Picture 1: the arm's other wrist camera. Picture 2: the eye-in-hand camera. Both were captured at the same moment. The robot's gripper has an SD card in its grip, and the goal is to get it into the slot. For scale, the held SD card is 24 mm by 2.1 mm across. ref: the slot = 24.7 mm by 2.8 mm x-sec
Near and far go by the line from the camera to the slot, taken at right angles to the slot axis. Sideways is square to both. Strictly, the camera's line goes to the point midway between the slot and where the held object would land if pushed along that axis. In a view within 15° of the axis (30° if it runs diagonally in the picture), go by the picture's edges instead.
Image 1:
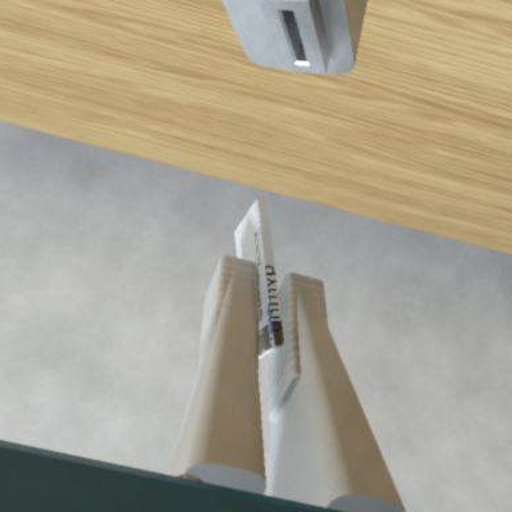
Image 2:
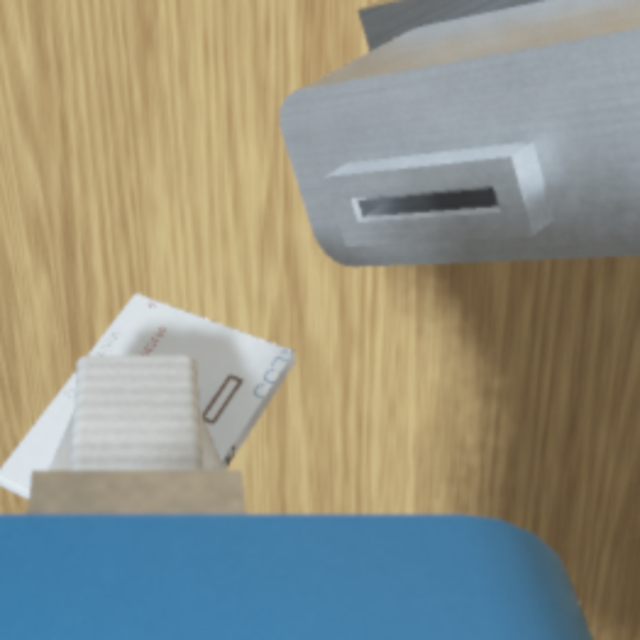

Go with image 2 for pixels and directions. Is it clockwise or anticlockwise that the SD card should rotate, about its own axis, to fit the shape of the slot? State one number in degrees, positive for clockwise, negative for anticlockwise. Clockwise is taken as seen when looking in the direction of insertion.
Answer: -26
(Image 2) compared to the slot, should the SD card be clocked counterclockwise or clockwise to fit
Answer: counterclockwise
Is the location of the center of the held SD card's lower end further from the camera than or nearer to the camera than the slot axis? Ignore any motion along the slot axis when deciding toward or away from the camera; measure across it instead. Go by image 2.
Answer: Further
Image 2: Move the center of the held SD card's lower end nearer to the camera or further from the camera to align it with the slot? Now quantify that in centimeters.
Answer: Nearer, 0.17 cm
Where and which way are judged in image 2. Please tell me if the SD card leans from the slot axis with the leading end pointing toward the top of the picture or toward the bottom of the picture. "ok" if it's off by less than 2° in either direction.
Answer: Up
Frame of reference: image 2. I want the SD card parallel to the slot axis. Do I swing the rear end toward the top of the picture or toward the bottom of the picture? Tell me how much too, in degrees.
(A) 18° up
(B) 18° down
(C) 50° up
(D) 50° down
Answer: A
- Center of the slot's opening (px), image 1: [294, 39]
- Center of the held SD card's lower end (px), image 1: [249, 215]
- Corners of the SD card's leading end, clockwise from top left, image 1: [257, 197], [266, 196], [242, 230], [234, 231]
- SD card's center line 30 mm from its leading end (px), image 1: [263, 344]
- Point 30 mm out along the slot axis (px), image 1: [268, 150]
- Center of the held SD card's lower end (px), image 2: [214, 325]
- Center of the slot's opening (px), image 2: [422, 204]
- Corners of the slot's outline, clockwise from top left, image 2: [355, 201], [491, 189], [496, 208], [360, 218]
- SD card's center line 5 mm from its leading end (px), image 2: [194, 353]
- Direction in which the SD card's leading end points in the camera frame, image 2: [0.53, -0.67, 0.51]
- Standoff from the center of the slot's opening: 4.57 cm
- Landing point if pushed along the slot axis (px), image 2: [406, 196]
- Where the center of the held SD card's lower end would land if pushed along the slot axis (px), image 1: [290, 44]
